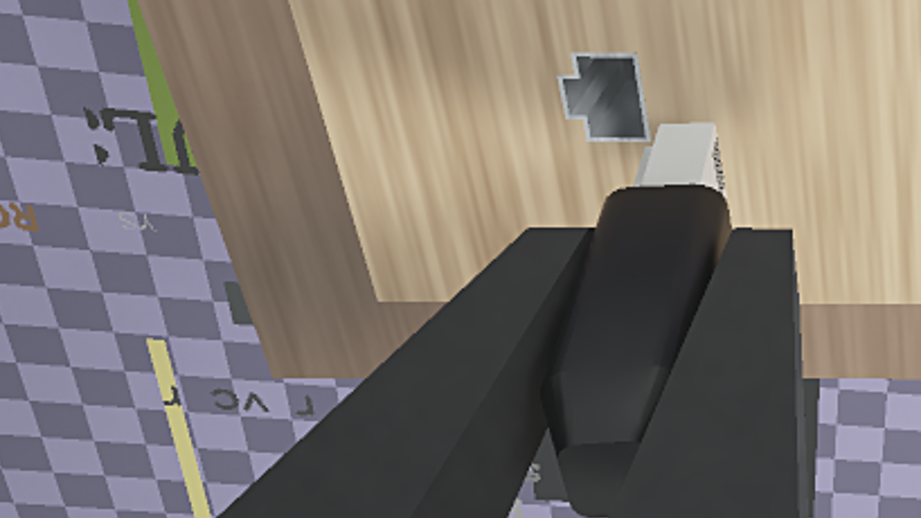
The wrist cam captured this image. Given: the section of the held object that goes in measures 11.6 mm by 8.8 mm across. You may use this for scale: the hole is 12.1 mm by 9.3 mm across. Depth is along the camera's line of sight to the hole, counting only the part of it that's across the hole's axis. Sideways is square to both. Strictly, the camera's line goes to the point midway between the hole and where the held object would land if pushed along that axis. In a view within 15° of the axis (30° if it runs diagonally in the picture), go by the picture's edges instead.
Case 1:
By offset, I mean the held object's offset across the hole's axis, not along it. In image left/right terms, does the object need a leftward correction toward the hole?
Yes
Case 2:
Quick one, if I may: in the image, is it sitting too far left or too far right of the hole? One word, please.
right
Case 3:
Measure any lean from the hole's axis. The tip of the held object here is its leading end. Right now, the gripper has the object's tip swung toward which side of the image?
Left
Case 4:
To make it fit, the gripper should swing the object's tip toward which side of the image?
Right
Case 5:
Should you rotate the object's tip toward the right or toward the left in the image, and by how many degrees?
Toward the right, 7°
